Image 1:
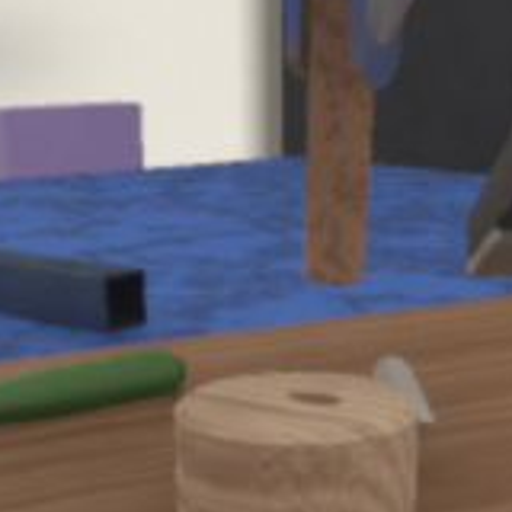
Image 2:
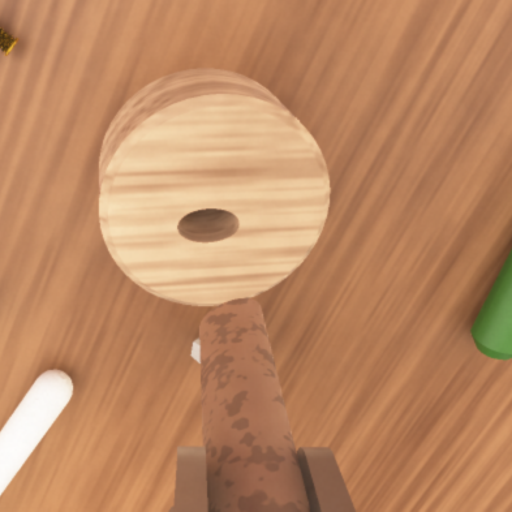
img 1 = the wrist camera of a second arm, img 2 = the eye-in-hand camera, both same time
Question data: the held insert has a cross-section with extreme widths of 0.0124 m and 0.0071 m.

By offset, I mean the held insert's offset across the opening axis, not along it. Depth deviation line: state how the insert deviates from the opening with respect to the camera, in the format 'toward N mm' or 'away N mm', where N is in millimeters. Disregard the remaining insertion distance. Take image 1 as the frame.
away 6 mm
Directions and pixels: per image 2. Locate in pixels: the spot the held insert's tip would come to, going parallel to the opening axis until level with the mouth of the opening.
(209, 254)
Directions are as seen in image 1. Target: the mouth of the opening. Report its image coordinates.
(312, 397)
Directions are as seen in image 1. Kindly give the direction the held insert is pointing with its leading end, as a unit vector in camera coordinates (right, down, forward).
[0.00, 0.83, 0.55]
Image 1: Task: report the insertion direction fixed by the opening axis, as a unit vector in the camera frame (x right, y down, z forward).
[0.02, 0.92, 0.39]
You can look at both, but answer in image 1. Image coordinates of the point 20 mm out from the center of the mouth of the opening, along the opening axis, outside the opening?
(313, 301)
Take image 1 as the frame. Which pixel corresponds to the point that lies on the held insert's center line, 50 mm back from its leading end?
(344, 17)
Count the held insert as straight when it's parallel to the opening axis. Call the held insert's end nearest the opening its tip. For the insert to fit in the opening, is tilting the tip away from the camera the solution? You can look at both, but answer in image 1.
No
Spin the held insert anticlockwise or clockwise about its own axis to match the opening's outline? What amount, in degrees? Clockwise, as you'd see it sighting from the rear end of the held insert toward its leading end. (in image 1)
Clockwise, 29°
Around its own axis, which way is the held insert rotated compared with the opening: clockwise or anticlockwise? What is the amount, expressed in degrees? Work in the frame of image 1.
Anticlockwise, 29°
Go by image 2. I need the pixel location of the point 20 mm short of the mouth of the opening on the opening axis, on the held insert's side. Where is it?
(225, 274)
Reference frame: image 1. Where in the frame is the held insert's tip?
(333, 278)
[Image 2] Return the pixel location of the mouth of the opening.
(208, 225)
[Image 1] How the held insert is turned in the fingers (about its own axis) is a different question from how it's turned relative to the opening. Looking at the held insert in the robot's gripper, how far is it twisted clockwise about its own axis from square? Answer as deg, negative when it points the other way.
-29
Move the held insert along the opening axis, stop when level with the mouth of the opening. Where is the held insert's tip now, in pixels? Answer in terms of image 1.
(331, 390)
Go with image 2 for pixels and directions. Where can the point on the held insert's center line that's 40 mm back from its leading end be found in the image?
(250, 473)
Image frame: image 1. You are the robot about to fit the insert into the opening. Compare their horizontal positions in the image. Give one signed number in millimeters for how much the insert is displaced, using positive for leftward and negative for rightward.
-4 mm
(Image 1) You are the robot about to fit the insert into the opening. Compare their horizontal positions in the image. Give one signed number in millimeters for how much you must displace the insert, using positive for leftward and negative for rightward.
+4 mm
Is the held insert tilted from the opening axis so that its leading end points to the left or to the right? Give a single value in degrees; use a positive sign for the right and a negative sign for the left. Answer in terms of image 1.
-2
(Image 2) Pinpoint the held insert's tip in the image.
(230, 318)
